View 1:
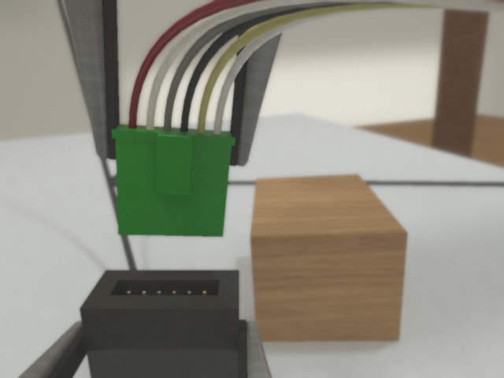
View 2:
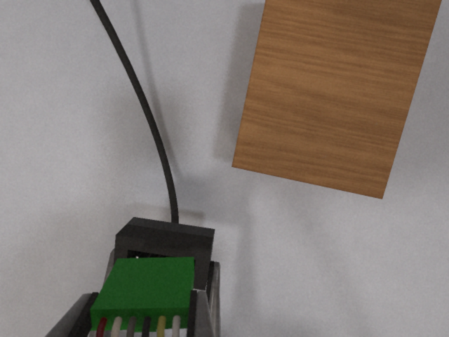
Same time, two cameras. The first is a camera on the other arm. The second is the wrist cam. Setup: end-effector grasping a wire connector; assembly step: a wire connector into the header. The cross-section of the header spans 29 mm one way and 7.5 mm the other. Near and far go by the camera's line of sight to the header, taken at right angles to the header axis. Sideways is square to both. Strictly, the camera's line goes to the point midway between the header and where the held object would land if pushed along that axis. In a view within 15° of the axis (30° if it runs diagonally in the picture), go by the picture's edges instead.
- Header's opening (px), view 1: (166, 287)
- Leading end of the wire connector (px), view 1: (172, 230)
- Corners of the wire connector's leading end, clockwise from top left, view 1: (122, 223), (221, 226), (223, 237), (117, 235)
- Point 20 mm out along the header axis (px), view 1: (161, 220)
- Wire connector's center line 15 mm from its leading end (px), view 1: (173, 181)
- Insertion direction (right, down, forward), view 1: [0.00, 0.95, 0.31]
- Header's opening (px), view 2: (160, 262)
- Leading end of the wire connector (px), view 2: (156, 265)
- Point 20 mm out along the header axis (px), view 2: (147, 288)
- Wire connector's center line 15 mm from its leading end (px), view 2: (149, 289)
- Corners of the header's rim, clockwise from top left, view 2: (127, 249), (195, 260), (193, 276), (126, 265)
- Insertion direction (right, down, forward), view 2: [0.07, -0.17, 0.98]
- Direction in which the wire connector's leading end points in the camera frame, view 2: [-0.02, -0.25, 0.97]
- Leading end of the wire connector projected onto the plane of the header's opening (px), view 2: (165, 249)
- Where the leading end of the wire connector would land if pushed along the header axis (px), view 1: (175, 274)
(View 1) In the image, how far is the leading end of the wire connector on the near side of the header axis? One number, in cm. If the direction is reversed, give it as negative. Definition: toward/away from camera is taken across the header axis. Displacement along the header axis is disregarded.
-0.6
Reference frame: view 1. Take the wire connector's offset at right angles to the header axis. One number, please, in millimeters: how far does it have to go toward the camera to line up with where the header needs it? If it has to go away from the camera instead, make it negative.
+6 mm
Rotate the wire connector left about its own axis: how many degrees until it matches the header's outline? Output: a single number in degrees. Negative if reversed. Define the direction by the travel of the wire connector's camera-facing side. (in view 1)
+8
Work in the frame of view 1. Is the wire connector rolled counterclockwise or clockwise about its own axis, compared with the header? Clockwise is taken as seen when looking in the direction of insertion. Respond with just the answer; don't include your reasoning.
Counterclockwise
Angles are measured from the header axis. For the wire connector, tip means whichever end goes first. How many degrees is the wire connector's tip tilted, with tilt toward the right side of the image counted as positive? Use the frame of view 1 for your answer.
-5°
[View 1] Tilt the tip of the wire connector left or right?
Right
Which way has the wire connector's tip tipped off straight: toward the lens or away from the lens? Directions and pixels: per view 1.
Away from the lens, by 5°.
